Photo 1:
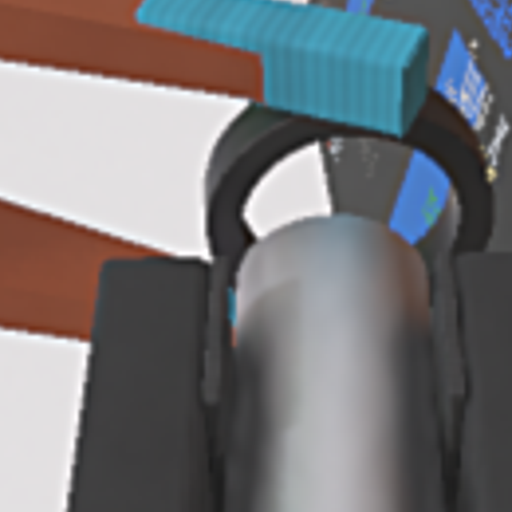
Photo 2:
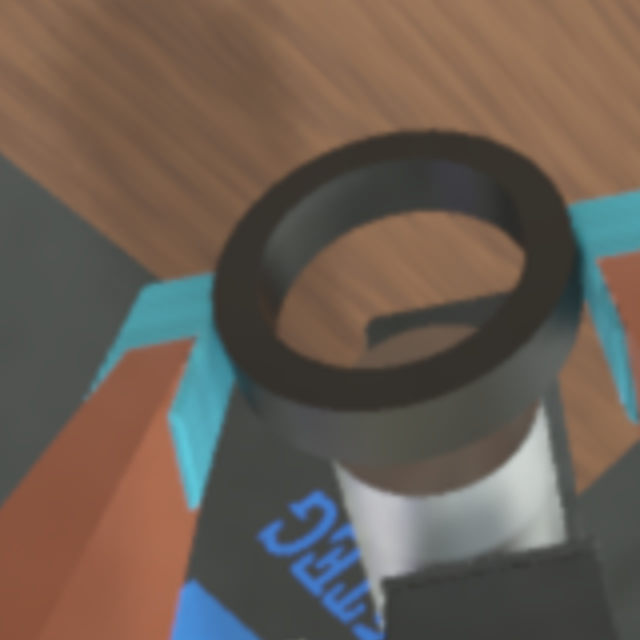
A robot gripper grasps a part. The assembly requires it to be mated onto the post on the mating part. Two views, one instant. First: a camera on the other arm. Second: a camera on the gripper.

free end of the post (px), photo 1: x=333, y=287
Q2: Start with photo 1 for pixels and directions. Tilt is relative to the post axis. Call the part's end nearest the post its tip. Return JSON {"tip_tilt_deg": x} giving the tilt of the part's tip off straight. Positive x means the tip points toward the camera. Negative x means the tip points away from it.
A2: {"tip_tilt_deg": 2}
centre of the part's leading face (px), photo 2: x=406, y=308
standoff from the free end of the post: 11.3 mm
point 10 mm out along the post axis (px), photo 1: x=332, y=231
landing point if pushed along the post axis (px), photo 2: x=425, y=389
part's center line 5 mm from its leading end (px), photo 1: x=347, y=201
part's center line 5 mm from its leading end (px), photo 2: x=396, y=274
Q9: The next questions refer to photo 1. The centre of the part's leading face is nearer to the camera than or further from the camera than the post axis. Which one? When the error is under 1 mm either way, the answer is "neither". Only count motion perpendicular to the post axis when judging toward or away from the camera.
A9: neither
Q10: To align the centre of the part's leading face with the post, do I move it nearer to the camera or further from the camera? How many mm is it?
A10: 0.5 mm nearer
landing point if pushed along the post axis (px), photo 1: x=352, y=290
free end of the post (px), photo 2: x=432, y=405
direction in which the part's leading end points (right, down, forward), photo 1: [0.08, 0.69, -0.72]
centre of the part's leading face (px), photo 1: x=351, y=226
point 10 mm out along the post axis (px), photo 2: x=415, y=333
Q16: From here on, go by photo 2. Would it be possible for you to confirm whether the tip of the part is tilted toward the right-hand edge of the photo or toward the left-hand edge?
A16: It is tilted toward the right-hand edge.
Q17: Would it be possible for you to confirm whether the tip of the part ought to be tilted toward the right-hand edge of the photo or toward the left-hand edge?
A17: It ought to be tilted toward the left-hand edge.
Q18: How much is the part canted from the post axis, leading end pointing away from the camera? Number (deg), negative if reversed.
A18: +5
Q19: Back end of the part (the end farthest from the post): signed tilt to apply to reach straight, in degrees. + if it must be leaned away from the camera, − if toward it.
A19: 5°
